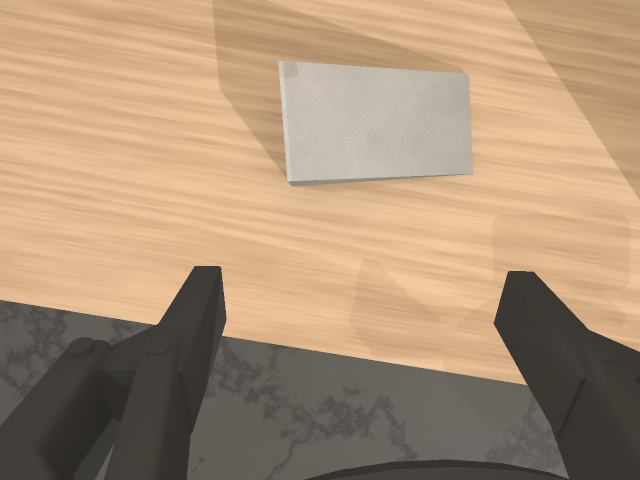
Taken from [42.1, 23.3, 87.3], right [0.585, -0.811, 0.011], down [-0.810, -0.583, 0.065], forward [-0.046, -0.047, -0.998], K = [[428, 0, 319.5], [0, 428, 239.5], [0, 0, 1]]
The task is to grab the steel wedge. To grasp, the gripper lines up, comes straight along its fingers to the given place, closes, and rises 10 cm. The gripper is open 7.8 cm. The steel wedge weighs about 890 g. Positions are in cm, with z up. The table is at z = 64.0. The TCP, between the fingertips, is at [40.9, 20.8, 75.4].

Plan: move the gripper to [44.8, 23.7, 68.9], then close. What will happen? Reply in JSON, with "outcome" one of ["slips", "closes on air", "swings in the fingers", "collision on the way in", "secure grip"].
{"outcome": "closes on air"}

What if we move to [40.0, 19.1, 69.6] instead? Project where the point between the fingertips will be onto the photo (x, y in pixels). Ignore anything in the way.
[367, 311]

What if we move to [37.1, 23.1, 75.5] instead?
[219, 359]

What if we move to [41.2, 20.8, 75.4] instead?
[368, 289]

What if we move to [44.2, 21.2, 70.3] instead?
[388, 198]
